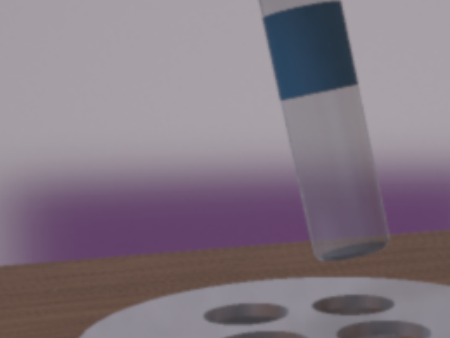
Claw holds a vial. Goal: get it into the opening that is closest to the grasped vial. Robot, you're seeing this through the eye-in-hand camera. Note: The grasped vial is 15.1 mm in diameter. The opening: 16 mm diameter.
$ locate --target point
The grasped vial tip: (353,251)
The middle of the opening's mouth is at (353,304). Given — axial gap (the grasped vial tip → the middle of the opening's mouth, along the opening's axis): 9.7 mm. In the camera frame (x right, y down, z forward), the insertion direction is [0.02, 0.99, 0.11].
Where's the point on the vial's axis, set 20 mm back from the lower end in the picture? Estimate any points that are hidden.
(331,150)
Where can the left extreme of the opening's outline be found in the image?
(311,305)
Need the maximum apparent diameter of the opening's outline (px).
83
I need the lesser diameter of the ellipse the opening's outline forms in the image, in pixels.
20
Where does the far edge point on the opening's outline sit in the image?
(353,294)
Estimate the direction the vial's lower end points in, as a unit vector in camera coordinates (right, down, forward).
[0.20, 0.97, 0.12]
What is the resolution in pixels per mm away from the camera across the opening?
1.3
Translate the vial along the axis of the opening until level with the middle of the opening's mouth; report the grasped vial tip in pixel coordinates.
(354,300)
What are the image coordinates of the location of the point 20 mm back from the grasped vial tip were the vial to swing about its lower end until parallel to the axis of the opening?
(350,148)
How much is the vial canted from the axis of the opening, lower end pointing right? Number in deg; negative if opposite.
+10.5
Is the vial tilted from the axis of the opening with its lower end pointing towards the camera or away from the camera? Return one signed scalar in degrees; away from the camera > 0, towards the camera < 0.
+0.7
